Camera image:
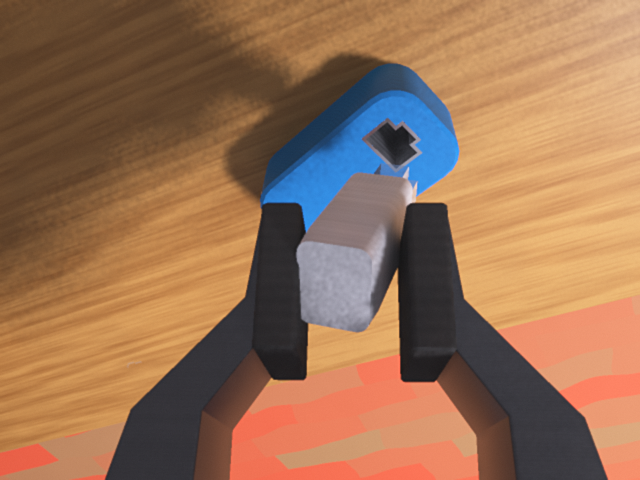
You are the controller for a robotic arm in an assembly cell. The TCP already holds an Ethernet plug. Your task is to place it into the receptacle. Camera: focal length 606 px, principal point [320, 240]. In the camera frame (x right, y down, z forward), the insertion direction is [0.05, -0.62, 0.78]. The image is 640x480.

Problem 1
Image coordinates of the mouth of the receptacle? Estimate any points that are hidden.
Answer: [391, 145]
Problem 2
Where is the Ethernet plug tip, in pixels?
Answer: [393, 187]
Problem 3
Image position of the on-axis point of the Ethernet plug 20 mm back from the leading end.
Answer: [373, 220]
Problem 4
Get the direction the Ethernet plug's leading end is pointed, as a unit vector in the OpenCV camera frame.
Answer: [0.31, -0.42, 0.85]
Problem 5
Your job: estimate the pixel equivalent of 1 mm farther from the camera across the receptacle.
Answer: 3.3
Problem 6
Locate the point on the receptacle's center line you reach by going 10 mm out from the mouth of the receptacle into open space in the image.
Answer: [393, 165]
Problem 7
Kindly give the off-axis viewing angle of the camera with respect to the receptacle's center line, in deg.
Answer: 30
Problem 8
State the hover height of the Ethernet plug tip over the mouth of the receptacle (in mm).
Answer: 20.9
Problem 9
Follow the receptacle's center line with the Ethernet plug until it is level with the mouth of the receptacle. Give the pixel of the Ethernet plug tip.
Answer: [389, 143]
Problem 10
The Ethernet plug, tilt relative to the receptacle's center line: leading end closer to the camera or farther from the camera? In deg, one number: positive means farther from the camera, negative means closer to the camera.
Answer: 15
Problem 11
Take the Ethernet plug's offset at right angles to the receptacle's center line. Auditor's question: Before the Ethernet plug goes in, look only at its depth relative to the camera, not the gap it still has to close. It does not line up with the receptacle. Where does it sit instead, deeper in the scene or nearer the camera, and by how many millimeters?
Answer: Nearer the camera, 0.7 mm
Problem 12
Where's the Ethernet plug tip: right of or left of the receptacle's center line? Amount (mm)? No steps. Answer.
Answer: 0.5 mm left
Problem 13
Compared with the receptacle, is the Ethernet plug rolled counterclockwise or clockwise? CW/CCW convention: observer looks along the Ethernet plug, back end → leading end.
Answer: clockwise
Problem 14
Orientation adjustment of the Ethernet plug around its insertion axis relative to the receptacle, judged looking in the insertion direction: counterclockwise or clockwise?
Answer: counterclockwise
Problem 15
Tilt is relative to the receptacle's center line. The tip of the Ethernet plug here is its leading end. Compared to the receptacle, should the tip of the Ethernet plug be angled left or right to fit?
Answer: Left.
